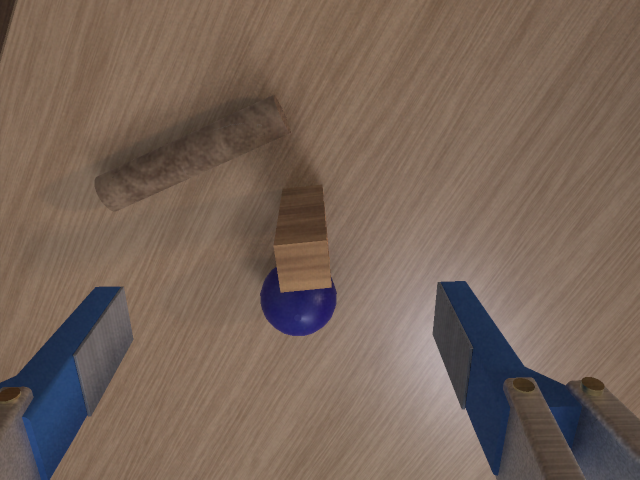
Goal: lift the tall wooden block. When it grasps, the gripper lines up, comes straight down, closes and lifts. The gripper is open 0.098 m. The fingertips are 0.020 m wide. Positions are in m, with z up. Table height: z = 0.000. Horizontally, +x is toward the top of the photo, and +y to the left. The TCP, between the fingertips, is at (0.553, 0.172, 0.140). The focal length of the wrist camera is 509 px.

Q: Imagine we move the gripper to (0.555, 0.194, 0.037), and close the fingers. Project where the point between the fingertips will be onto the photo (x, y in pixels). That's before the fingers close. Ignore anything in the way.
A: (248, 201)

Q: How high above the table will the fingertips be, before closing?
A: 0.037 m

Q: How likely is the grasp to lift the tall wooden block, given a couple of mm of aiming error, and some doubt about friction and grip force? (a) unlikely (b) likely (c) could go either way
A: a

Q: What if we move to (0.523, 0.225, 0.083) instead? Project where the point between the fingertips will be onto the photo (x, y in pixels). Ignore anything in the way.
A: (172, 303)

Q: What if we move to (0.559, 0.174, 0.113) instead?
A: (281, 260)

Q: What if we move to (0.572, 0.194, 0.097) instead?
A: (229, 209)

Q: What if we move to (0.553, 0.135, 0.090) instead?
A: (379, 246)

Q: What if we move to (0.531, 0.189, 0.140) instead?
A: (235, 368)

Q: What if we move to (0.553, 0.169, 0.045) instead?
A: (298, 209)

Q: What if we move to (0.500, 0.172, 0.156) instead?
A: (284, 474)

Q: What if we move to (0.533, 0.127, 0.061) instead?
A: (386, 261)
